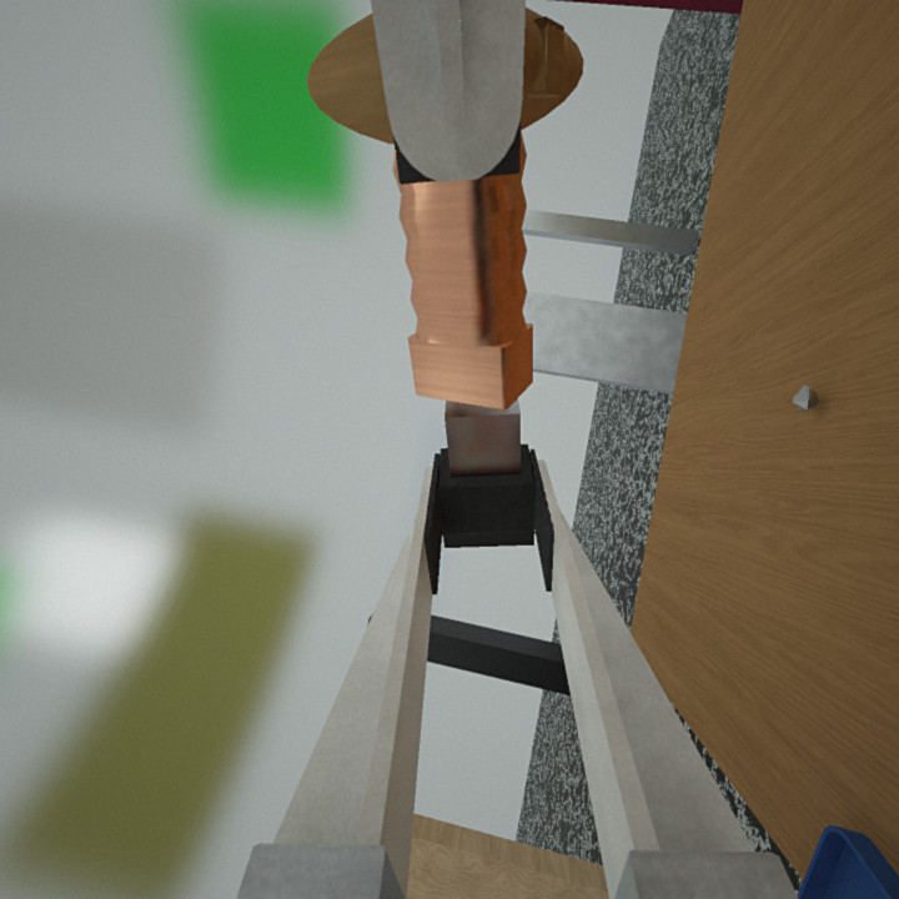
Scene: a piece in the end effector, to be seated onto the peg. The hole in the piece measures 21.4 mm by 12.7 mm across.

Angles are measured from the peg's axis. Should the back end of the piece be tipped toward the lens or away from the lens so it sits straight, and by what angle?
Toward the lens, 4°
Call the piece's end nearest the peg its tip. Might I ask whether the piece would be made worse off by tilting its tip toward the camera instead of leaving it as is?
Yes
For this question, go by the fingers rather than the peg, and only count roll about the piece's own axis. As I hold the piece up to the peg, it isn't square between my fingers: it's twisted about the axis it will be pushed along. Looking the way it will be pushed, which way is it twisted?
Clockwise
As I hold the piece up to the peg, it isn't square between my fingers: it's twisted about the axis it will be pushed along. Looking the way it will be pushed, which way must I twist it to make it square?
Counterclockwise
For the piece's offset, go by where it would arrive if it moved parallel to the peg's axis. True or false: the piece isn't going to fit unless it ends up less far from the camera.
False
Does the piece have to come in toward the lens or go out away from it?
out
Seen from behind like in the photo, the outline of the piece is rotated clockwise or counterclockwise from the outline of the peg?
clockwise
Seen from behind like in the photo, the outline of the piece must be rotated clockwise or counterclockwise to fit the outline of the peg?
counterclockwise
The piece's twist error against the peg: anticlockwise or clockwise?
The twist error is clockwise.
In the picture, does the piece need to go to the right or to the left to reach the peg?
It needs to go to the right.
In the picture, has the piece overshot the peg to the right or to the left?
It has overshot to the left.
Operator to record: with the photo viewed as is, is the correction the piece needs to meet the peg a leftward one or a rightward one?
Rightward
